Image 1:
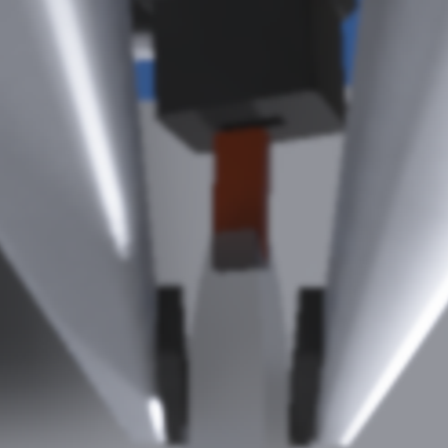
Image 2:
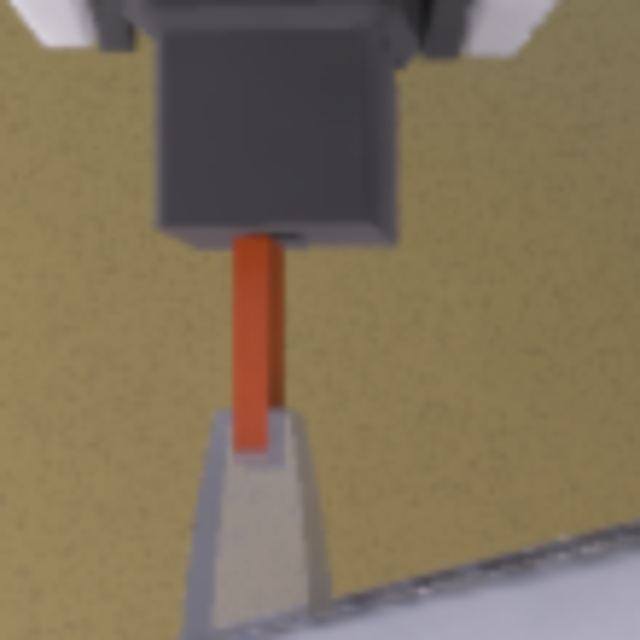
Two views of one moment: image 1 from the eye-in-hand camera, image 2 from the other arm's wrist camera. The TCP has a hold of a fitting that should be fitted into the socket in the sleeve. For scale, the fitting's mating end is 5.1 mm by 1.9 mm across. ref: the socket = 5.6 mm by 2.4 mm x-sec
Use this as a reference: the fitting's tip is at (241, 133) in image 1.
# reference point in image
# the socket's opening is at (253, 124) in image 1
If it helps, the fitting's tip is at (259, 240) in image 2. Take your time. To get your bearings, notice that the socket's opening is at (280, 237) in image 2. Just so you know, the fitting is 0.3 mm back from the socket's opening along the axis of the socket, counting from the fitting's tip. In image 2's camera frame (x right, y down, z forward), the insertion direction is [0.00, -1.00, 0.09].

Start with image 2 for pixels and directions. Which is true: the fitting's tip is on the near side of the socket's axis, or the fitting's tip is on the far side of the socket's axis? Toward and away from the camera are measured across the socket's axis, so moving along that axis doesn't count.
near side
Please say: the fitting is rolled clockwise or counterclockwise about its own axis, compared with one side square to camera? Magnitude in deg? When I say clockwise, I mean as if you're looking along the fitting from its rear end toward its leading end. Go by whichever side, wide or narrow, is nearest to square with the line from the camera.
Hard to tell from this view: probably between 6 degrees clockwise and 25 degrees counterclockwise. A closer look or another angle would help.
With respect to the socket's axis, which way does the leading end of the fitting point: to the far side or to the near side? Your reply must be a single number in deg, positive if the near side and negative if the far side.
-3
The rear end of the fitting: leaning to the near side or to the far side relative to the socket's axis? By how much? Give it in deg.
3 degrees to the near side
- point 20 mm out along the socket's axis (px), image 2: (280, 592)
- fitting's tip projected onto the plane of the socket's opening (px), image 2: (259, 235)
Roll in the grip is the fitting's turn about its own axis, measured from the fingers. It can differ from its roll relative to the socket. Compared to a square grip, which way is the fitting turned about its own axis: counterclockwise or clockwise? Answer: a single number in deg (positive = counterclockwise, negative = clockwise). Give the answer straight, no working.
22
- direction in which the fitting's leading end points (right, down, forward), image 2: [0.00, -0.99, 0.14]
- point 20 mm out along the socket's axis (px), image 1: (263, 340)
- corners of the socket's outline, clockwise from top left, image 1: (220, 125), (278, 116), (286, 124), (228, 133)
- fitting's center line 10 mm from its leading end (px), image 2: (259, 418)
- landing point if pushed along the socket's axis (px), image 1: (241, 130)
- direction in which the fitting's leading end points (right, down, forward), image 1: [0.01, -1.00, 0.07]
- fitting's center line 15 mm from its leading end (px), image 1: (240, 293)
